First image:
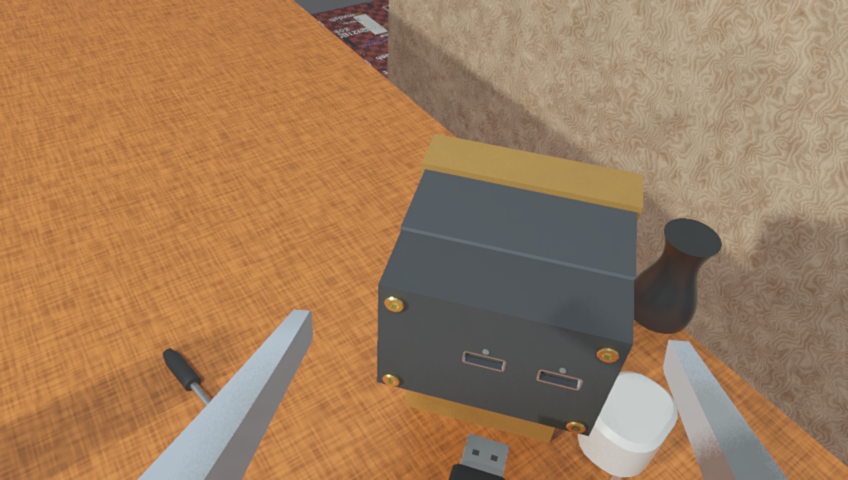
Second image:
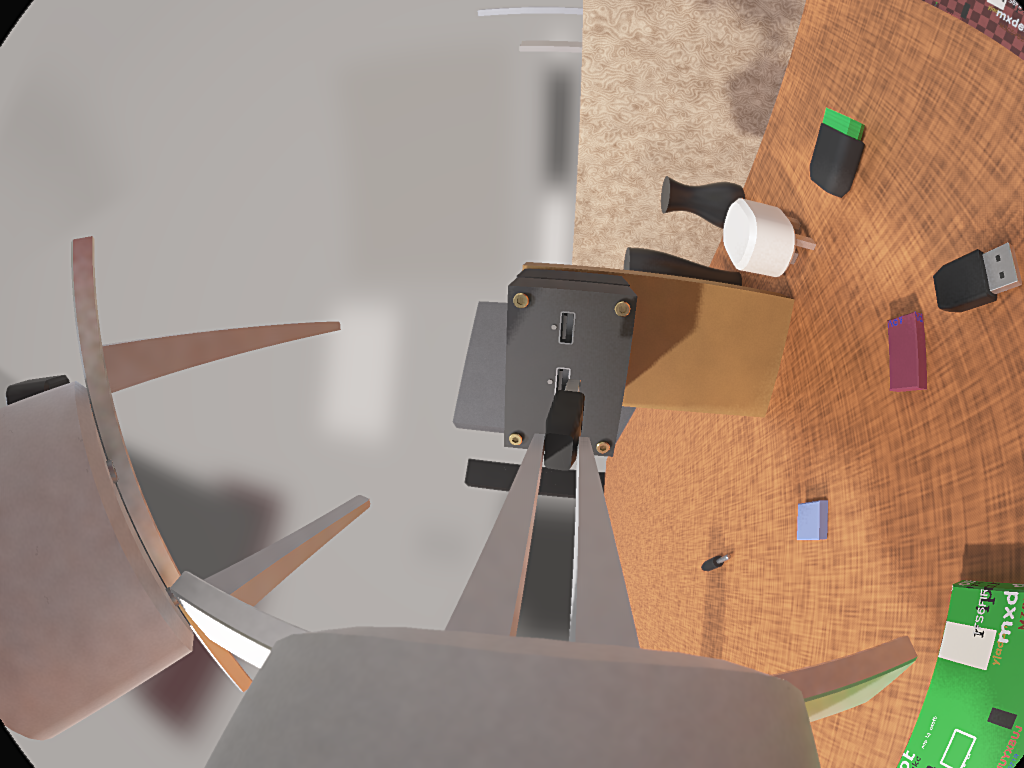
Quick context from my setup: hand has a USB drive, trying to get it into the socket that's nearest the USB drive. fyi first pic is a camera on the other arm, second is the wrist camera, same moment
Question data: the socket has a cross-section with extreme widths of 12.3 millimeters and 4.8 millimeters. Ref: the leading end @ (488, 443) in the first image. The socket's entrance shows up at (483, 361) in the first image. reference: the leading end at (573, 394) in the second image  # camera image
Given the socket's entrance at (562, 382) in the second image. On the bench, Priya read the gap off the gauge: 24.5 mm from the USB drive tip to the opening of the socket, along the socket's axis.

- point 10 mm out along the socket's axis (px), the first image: (477, 387)
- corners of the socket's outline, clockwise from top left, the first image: (465, 352), (504, 361), (502, 370), (463, 361)
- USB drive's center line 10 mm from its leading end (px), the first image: (480, 473)
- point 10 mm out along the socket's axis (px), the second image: (561, 392)
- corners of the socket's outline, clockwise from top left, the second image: (557, 368), (569, 369), (566, 396), (555, 395)
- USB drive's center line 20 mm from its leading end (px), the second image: (565, 423)
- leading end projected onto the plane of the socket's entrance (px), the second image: (573, 369)
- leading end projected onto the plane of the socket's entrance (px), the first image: (501, 374)
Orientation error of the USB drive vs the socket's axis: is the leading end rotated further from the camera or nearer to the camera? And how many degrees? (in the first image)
further, 6 deg
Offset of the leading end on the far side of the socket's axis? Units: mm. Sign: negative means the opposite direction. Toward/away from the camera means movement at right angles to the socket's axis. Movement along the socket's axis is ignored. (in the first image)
4
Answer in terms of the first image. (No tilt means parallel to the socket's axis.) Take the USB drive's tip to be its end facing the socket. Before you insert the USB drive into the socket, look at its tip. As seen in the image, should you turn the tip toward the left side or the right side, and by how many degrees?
The left side, 3 degrees
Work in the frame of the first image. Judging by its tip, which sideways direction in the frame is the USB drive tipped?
Right
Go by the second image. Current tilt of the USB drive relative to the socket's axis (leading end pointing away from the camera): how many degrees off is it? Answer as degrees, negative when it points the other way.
-3
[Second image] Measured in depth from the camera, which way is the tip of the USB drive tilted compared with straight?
Toward the camera
